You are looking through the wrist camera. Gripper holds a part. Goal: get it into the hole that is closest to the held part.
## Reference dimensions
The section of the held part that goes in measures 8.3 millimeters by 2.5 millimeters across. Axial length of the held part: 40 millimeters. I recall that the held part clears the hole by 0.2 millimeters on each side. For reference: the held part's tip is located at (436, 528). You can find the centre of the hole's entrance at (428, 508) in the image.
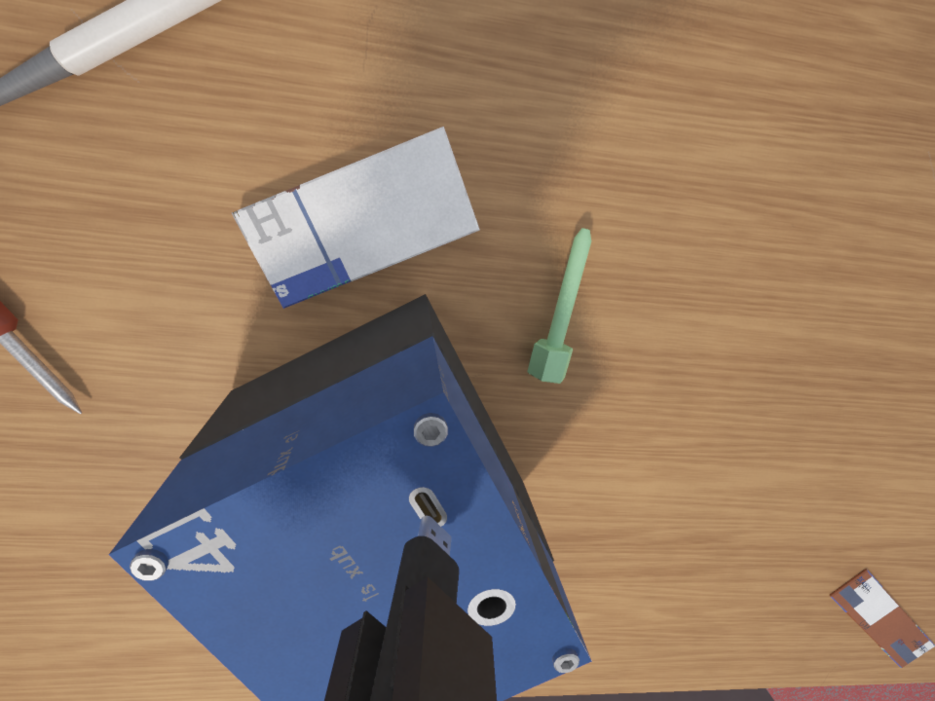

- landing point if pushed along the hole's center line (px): (435, 518)
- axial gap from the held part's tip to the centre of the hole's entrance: 2.8 mm

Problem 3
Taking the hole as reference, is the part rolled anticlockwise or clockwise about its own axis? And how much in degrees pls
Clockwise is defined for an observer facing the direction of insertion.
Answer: 13° anticlockwise

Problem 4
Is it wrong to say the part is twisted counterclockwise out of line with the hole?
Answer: No

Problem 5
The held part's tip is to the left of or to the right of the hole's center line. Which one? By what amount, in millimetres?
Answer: 1.3 mm right
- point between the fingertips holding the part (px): (417, 627)
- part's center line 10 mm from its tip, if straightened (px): (440, 566)

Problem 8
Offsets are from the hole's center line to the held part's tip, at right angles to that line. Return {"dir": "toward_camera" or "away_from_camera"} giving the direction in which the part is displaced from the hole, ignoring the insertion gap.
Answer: {"dir": "away_from_camera"}

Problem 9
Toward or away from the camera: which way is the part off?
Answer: Away from the camera
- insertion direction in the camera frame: [-0.12, -0.36, 0.93]
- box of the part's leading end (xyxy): [421, 515, 451, 541]

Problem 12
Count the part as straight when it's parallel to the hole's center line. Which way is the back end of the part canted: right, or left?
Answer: It's canted left.
